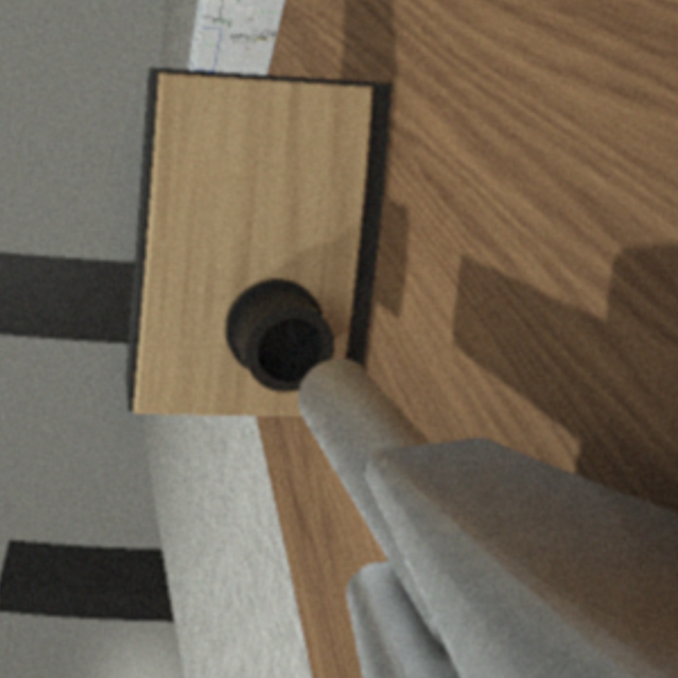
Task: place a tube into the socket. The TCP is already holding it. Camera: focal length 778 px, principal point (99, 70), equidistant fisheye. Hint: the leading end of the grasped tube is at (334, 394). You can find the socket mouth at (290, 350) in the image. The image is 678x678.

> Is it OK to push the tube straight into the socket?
No. Move the tube 2.2 mm left and 0.7 mm toward the bottom of the picture. Then push it straight in.
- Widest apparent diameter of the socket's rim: 69 px
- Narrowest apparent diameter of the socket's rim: 61 px
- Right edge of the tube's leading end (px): (370, 391)
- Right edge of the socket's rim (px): (323, 348)
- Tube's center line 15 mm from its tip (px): (357, 424)
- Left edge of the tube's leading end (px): (297, 397)
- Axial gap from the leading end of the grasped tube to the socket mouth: 29.5 mm
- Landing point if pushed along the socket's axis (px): (299, 347)
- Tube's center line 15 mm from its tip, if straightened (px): (357, 424)
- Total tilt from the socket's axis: 0.0°
